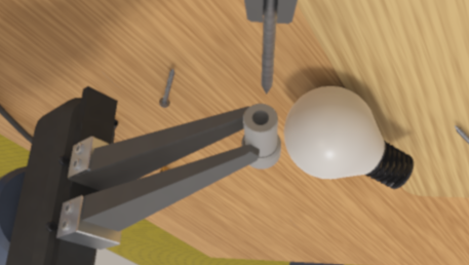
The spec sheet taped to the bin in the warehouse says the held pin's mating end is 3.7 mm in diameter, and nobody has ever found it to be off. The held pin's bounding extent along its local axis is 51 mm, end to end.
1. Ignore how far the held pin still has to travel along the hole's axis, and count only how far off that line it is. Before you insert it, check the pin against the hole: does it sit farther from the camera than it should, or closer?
Farther

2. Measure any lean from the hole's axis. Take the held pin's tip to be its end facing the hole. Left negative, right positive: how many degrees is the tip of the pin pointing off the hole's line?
-2°

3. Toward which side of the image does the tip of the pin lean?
Left

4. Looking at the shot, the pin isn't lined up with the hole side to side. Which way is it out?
Right

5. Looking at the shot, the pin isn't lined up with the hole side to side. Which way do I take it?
Left

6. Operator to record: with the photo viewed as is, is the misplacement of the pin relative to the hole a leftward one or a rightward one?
Rightward
